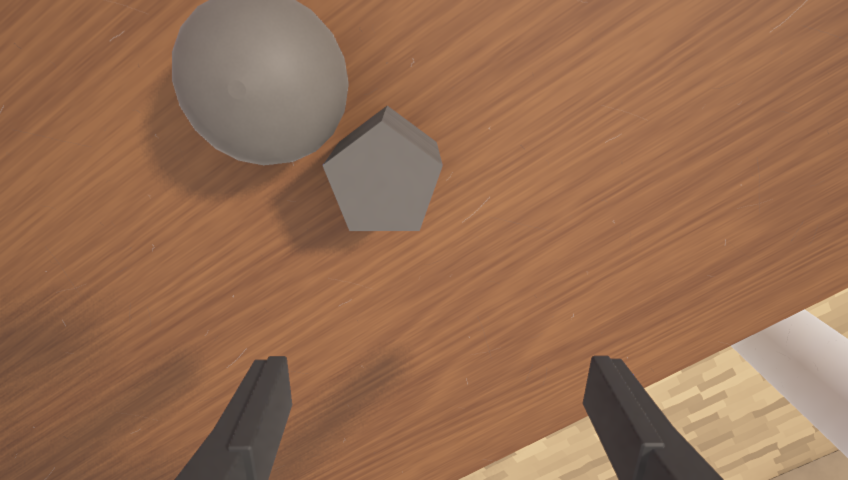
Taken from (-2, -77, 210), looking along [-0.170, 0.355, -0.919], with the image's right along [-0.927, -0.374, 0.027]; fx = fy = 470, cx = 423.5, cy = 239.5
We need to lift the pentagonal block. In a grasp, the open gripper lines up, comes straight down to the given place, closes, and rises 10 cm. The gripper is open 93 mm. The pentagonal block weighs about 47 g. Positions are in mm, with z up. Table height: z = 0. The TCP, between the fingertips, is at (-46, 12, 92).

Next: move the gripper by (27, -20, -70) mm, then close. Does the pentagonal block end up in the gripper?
Yes.
